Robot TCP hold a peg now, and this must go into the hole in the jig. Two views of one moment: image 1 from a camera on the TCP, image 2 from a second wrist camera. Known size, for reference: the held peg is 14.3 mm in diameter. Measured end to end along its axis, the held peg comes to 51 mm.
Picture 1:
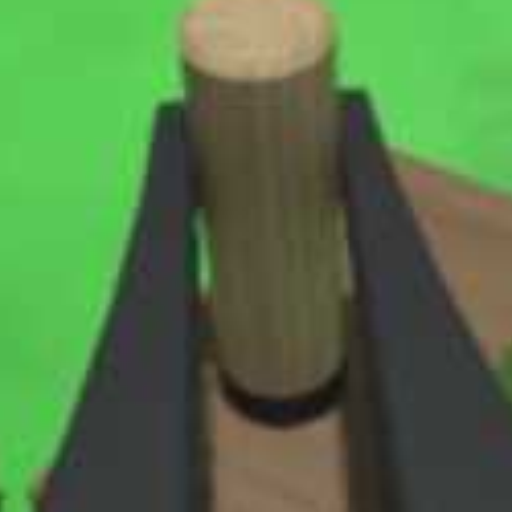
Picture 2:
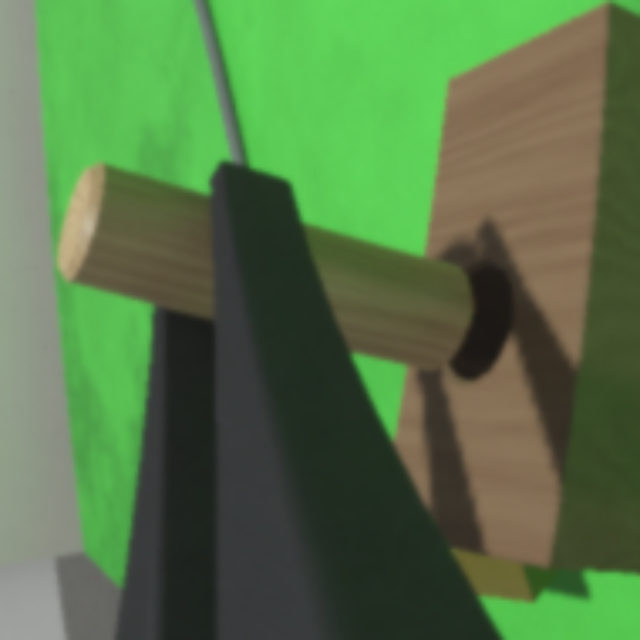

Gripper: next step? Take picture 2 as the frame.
It's lined up and straight, so slide it straight in.

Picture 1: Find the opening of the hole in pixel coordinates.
[282, 370]

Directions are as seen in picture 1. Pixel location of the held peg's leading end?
[281, 352]

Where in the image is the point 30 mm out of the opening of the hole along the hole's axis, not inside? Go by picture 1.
[272, 206]

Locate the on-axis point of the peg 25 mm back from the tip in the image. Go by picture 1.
[270, 212]

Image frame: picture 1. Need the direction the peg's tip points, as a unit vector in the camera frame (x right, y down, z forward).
[0.04, 0.78, 0.62]

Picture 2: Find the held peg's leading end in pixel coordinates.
[446, 319]

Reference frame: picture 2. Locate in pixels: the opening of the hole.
[473, 322]

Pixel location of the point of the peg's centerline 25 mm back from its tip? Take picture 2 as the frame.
[277, 275]

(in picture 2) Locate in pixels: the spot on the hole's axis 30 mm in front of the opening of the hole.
[275, 270]

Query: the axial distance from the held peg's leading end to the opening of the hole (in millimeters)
4.8

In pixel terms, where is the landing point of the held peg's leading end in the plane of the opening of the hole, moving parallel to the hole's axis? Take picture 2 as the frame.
[474, 326]

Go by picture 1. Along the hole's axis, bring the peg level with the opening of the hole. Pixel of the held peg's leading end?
[283, 374]
